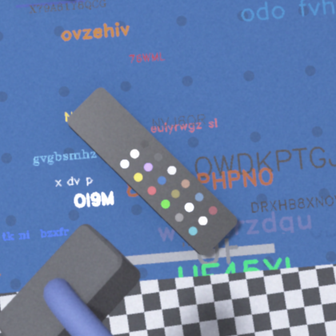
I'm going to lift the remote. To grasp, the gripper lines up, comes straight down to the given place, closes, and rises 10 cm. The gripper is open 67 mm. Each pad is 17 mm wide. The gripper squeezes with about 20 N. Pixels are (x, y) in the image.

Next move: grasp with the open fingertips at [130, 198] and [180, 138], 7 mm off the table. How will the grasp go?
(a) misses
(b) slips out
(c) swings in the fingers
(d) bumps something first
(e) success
e
